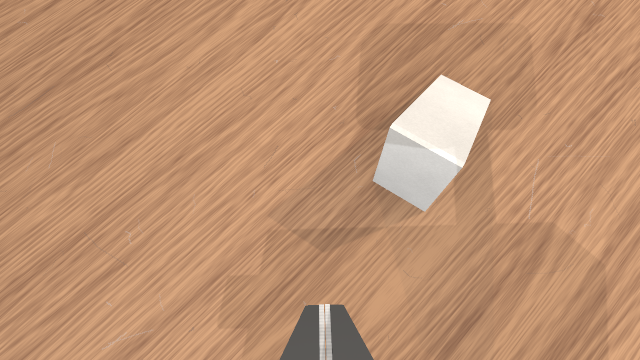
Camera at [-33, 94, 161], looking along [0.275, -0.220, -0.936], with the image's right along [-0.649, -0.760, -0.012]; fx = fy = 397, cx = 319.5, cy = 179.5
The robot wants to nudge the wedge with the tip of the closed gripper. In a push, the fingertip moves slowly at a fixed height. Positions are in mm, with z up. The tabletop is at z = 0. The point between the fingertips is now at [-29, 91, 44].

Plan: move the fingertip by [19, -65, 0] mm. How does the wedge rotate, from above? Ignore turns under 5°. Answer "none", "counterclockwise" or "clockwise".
none

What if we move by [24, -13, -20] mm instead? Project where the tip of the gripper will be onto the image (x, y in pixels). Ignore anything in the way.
[306, 232]

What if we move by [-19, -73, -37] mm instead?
[495, 227]

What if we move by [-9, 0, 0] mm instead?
[344, 334]

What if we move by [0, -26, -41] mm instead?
[373, 270]
